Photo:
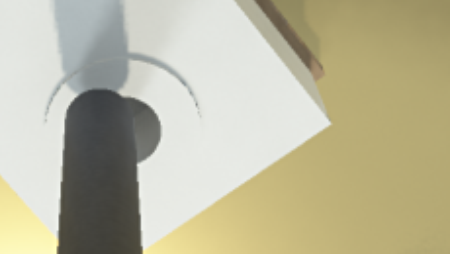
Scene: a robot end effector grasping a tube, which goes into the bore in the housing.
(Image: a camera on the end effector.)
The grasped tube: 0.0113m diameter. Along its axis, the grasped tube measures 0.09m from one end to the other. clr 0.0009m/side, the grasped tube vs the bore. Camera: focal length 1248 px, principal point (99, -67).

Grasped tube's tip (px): (99, 120)
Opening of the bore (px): (123, 131)
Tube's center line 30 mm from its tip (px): (99, 215)
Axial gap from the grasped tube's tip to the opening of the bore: 7.5 mm
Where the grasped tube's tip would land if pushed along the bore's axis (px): (99, 100)

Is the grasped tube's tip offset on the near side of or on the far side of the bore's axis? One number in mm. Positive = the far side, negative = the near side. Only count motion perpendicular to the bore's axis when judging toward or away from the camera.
-5.8

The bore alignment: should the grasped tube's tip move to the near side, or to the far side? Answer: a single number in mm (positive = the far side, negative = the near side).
5.8
